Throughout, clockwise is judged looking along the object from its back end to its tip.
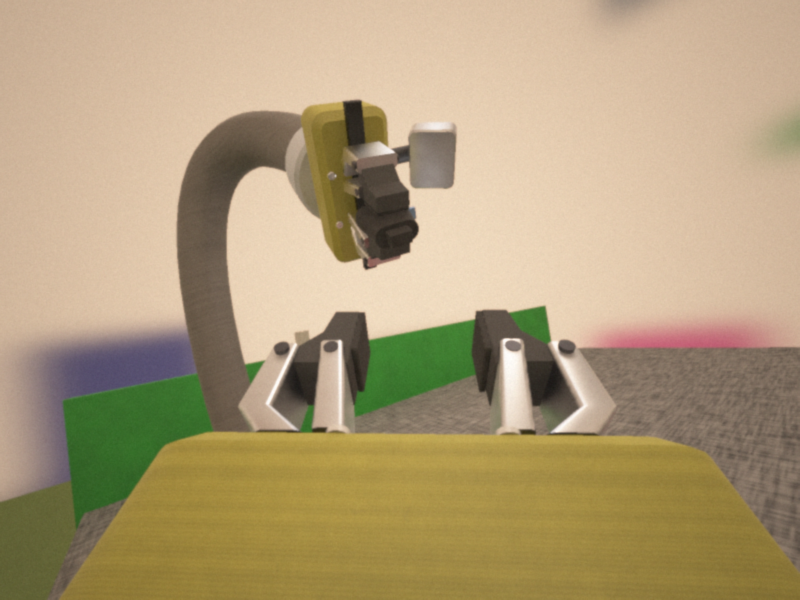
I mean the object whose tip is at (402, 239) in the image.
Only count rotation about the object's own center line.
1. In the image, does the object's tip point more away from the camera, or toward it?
toward
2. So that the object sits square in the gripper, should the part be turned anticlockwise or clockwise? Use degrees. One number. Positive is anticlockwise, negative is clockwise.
6
